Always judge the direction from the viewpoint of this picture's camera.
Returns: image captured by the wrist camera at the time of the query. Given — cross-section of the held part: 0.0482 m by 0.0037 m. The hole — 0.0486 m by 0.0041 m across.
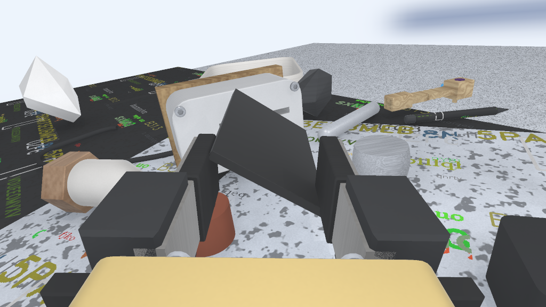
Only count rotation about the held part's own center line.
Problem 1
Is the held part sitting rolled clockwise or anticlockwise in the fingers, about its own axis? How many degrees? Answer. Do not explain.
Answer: clockwise, 30.7 degrees
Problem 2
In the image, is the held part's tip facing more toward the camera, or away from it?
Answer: away
